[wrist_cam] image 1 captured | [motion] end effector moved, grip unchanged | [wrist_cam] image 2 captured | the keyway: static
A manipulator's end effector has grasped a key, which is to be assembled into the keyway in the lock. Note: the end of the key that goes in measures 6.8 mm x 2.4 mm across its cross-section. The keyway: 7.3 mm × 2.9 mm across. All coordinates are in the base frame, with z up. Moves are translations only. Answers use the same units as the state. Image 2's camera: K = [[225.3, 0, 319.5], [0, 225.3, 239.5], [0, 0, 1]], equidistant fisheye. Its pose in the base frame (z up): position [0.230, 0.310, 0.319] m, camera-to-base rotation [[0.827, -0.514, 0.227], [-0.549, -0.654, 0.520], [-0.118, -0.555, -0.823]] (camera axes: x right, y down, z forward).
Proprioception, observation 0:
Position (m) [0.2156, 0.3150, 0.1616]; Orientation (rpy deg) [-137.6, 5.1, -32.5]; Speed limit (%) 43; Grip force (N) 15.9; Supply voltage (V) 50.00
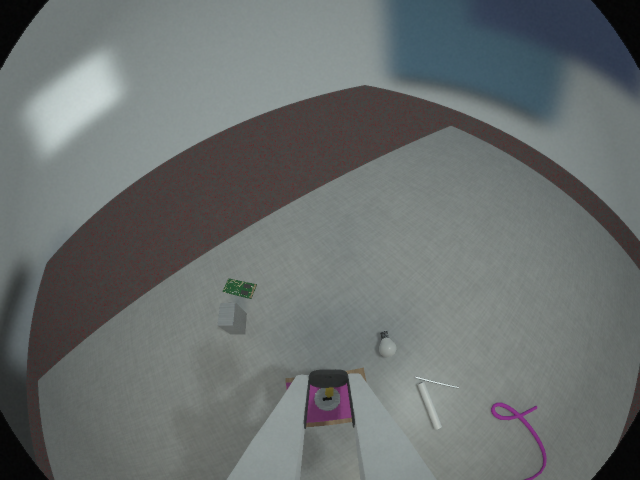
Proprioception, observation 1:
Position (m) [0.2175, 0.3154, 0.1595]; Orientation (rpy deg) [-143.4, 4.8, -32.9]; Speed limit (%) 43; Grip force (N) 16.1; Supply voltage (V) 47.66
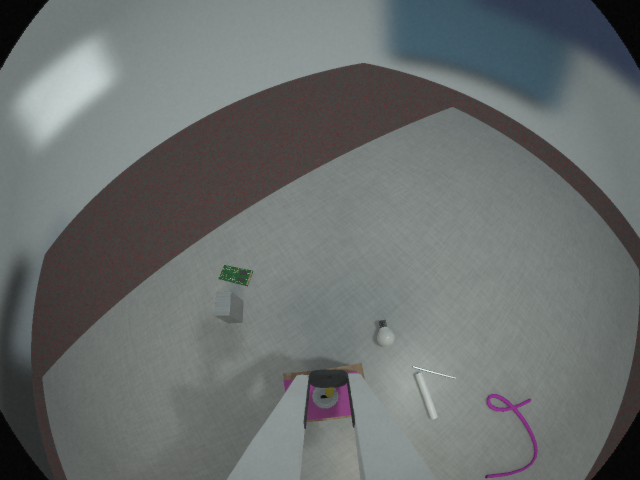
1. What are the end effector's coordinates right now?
[0.2175, 0.3154, 0.1595]

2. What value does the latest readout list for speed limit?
43%
